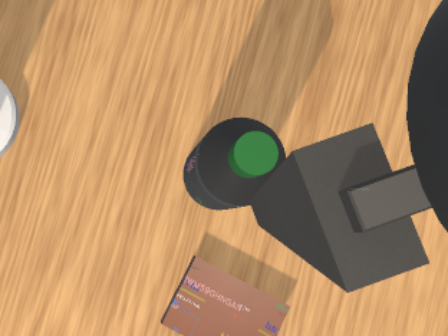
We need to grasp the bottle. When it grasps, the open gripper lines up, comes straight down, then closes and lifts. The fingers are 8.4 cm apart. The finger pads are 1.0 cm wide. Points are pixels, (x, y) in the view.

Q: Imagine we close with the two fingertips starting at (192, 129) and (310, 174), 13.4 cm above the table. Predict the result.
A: It's held firmly, and lifts cleanly.
